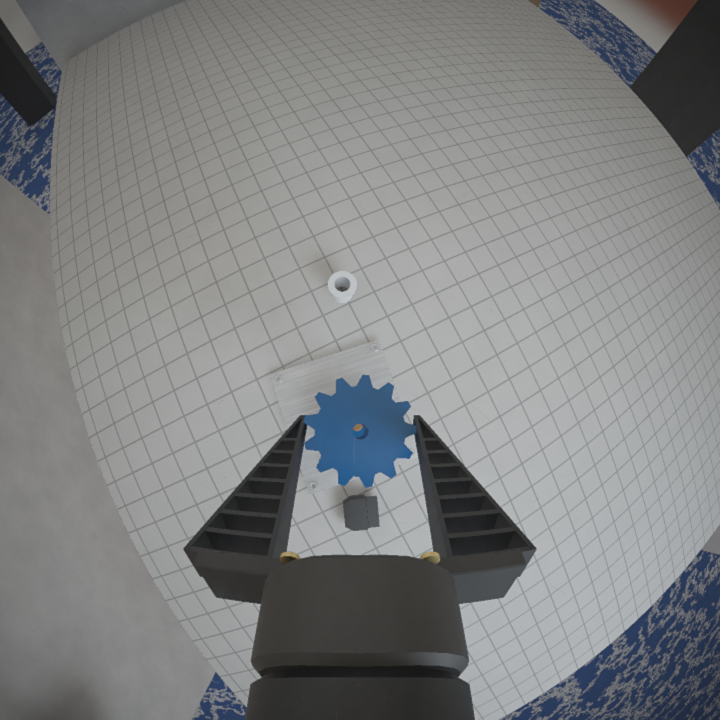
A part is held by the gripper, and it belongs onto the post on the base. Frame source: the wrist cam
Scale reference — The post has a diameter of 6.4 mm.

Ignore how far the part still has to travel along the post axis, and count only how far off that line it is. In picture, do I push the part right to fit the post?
Yes
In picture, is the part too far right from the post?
No
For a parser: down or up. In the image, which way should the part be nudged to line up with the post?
up
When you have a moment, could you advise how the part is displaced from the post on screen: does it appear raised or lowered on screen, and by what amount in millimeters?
Lowered, 1.7 mm
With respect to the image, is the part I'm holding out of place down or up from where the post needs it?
down
